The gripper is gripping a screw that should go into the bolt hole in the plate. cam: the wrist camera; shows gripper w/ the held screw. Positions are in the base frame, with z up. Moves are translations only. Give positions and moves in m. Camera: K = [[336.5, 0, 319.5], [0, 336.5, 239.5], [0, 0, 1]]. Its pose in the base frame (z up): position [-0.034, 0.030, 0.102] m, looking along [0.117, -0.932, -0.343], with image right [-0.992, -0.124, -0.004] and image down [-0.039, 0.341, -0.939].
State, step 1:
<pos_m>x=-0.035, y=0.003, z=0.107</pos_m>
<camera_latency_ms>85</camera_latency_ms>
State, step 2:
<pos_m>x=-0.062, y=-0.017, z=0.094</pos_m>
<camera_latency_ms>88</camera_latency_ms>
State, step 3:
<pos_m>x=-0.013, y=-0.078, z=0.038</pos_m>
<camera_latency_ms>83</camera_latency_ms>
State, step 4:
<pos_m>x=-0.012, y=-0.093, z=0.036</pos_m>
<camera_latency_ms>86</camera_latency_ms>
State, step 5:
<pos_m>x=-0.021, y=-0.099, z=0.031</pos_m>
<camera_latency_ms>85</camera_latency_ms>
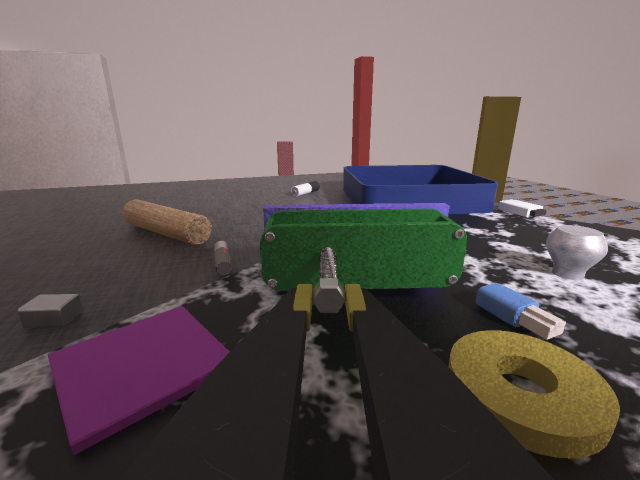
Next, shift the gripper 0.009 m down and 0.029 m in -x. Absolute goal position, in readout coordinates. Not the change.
x=-0.050, y=-0.099, z=0.022

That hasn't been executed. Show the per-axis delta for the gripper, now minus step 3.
x=-0.008, y=-0.021, z=-0.007

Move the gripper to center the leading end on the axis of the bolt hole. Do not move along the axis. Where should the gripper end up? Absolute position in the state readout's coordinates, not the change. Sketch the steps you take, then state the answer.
Now at x=-0.021, y=-0.099, z=0.031
Move by x=0.000, y=0.000, z=-0.003
x: -0.021 + 0.000 = -0.021
y: -0.099 + 0.000 = -0.099
z: 0.031 - 0.003 = 0.028
So: x=-0.021, y=-0.099, z=0.028
